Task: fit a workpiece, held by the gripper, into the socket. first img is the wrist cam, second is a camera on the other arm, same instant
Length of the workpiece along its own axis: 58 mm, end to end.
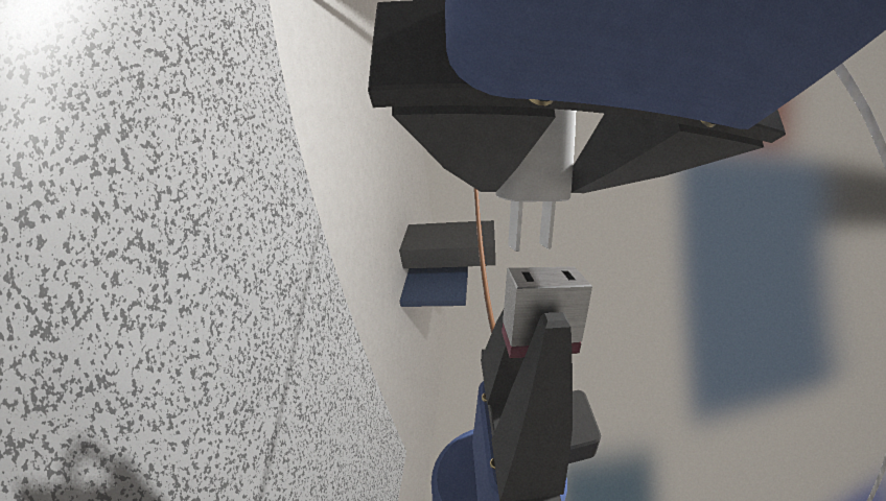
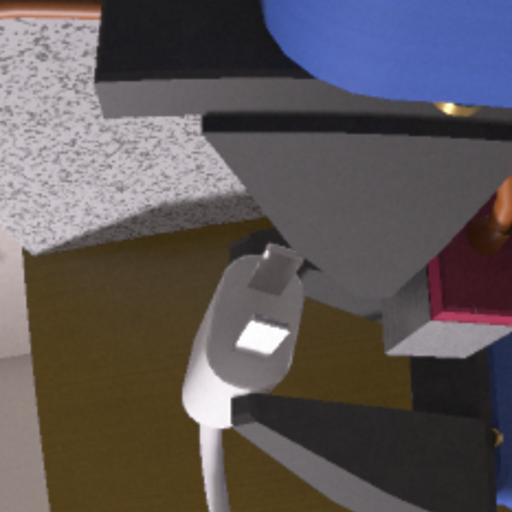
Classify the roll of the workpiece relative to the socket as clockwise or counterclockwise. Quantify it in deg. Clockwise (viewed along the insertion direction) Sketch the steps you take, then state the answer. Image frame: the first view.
Across its tip, its midline runs from (511, 249) to (546, 246)
Matched to the socket, that would run from (510, 247) to (548, 247)
So it's rolled about 13° counterclockwise
So: 13° counterclockwise
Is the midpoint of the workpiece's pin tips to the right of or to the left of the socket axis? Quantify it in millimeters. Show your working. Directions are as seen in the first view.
Tip at (529, 247), socket at (548, 276)
Gap along the axis ≈ 0.3 mm
Pushed straight in, it lands at (529, 248)
Its miss has a component of 21.4 px left
Scale that way ≈ 3.06 px/mm
Offset = 21.4 / 3.06 = 7.0 mm
So: 7.0 mm left
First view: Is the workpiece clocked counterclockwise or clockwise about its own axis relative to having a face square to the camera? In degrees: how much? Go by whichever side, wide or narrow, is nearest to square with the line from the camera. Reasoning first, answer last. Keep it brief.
Across its tip, its midline runs from (511, 249) to (546, 246)
Square to the camera, that would run from (509, 246) to (549, 249)
So it's rolled about 29° counterclockwise
So: 29° counterclockwise
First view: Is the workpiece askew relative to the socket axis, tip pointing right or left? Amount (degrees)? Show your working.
Tip at (529, 247)
30 mm back along its center line: (535, 162)
If it were straight, that would be at (534, 162)
The difference has a component of 0.8 px right
At about 2.97 px/mm, that's 0.8 / 2.97 = 0.3 mm
Its back end leans asin(0.3 / 30) = 1° that way, so its tip points left
So: 1° left
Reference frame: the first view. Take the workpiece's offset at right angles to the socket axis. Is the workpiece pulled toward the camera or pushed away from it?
pushed
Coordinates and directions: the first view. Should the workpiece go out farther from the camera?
No
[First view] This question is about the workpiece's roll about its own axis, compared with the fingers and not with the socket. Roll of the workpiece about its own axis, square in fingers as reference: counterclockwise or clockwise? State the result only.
Counterclockwise
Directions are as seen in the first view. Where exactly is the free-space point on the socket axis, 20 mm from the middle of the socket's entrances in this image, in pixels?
(555, 209)
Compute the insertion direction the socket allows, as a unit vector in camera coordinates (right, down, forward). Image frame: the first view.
[0.00, 0.94, 0.33]
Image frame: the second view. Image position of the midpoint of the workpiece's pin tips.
(279, 285)
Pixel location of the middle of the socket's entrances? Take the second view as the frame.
(420, 292)
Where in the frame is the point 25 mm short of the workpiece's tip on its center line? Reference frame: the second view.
(249, 330)
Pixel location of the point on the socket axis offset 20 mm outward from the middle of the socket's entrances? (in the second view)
(380, 325)
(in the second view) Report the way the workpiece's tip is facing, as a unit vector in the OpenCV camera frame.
[0.19, -0.19, -0.96]
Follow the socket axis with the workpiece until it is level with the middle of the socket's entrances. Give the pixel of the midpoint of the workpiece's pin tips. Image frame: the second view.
(279, 285)
